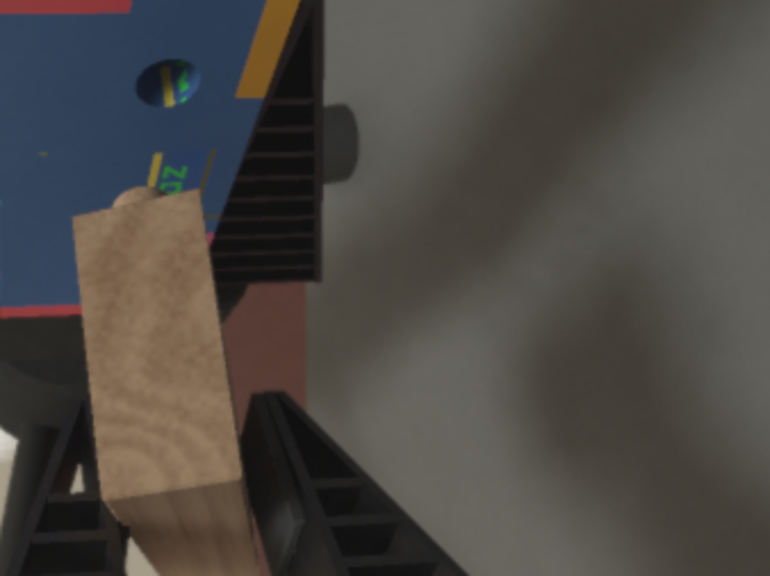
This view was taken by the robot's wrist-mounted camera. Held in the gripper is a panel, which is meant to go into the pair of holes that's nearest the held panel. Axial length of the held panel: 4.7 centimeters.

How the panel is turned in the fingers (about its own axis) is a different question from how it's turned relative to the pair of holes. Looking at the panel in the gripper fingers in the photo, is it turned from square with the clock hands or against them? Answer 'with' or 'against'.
against

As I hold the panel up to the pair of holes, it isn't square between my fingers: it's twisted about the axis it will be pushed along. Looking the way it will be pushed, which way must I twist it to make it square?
Clockwise

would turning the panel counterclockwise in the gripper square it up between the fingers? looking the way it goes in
no

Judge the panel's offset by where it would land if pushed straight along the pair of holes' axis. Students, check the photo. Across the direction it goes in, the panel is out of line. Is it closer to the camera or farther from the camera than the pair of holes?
Farther

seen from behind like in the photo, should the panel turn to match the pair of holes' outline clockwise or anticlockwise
clockwise
